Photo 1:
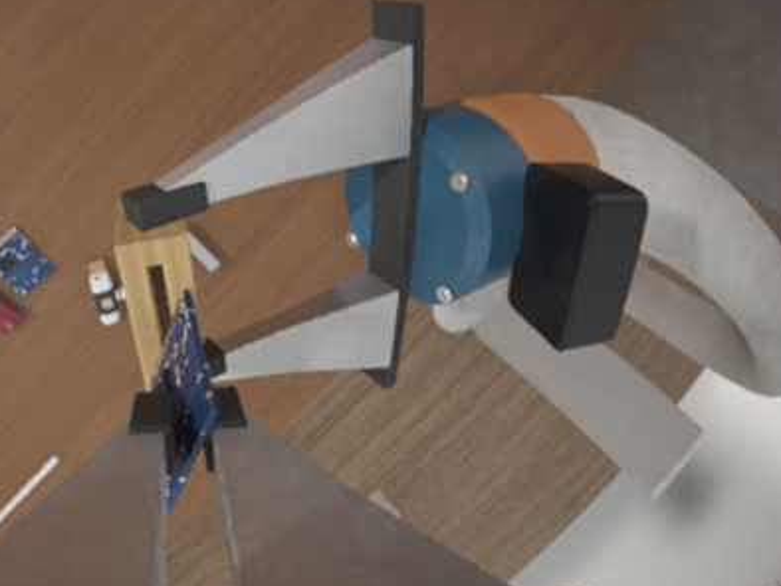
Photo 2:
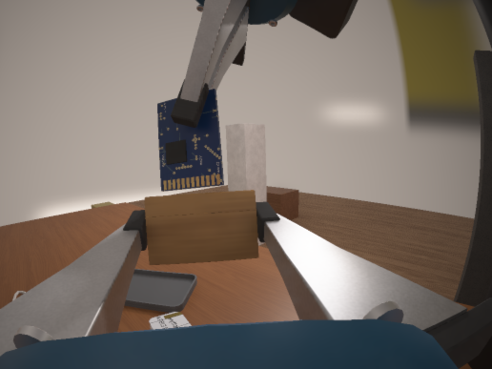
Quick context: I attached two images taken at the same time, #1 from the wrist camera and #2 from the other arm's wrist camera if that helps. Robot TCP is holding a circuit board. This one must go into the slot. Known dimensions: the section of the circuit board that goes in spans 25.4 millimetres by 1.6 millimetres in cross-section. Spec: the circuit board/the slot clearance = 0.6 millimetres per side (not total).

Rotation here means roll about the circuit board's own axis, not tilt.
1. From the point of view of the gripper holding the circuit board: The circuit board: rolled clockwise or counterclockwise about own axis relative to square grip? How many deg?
Clockwise, 20°
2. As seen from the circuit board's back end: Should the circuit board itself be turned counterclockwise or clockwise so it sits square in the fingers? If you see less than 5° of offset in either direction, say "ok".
Counterclockwise
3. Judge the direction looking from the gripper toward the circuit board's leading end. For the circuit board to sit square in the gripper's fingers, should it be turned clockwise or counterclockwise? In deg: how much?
Counterclockwise, 20°
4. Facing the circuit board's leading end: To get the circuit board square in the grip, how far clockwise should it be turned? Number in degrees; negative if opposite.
+20
